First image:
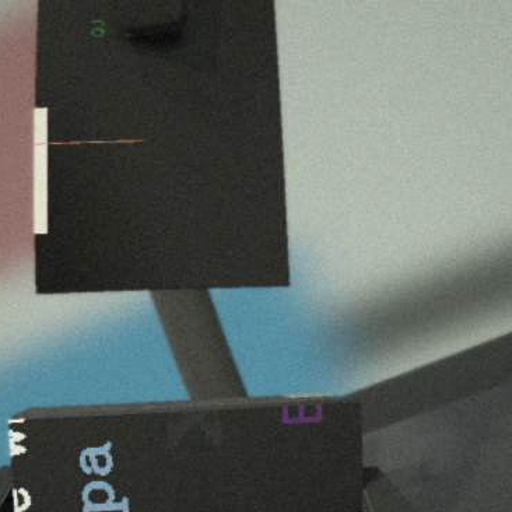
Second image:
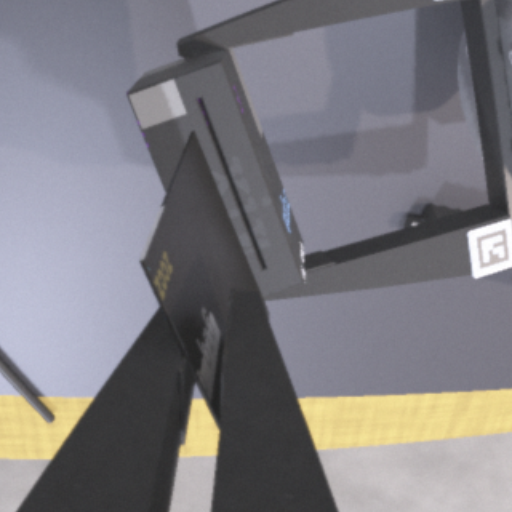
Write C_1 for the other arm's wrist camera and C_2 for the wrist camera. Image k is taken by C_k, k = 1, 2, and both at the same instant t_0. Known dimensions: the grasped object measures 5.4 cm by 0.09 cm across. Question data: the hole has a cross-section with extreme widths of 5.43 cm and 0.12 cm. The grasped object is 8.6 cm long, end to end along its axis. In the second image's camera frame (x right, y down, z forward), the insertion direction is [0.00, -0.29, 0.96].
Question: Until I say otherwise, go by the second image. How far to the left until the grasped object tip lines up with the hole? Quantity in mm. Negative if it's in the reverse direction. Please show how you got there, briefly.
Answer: Tip at (231, 225), hole at (232, 185)
Gap along the axis ≈ 24.3 mm
Pushed straight in, it lands at (236, 196)
Its miss has a component of 5.9 px to the right
Scale that way ≈ 3.49 px/mm
Offset = 5.9 / 3.49 = 1.7 mm
Answer: 1.7
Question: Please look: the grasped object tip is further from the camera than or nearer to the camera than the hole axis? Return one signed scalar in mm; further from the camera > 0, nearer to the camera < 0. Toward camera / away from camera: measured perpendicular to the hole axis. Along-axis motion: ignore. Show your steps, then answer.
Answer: The second image: tip at (231, 225), hole at (232, 185)
The first image: tip at (164, 289), hole at (184, 404)
Let g be the gap along the axis, d the offset away from the second image's camera, and s the offset to the right in the second image
s ≈ 1.7 mm
In the second image it looks 10.1 mm out along the axis: 0.31 g + 0.95 d - 0.01 s = 10.1
In the first image it looks 24.2 mm out along the axis: 1.0 g + 0.02 d - 0.05 s = 24.2
Solving: g = 24.2 mm, d = 2.7 mm
Answer: 2.7
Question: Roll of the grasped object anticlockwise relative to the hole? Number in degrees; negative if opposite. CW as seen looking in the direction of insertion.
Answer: 1
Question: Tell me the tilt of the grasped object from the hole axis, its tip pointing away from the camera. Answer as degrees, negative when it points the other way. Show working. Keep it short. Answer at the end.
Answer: Tip at (231, 225)
50 mm back along its center line: (219, 308)
If it were straight, that would be at (217, 309)
The difference has a component of 1.4 px nearer to the camera
At about 4.36 px/mm, that's 1.4 / 4.36 = 0.3 mm
Its tail end leans asin(0.3 / 50) = 0° that way
Answer: 0
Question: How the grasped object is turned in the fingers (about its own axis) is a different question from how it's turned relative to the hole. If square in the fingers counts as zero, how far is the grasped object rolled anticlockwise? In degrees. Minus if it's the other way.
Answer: 22
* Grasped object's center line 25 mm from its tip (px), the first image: (160, 174)
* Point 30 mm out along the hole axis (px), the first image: (179, 262)
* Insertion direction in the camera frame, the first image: [0.04, 1.00, 0.02]
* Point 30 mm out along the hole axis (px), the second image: (225, 221)
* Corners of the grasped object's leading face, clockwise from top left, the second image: (193, 136), (196, 135), (267, 308), (264, 309)
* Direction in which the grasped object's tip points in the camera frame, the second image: [-0.01, -0.29, 0.96]
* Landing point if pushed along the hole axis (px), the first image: (169, 405)
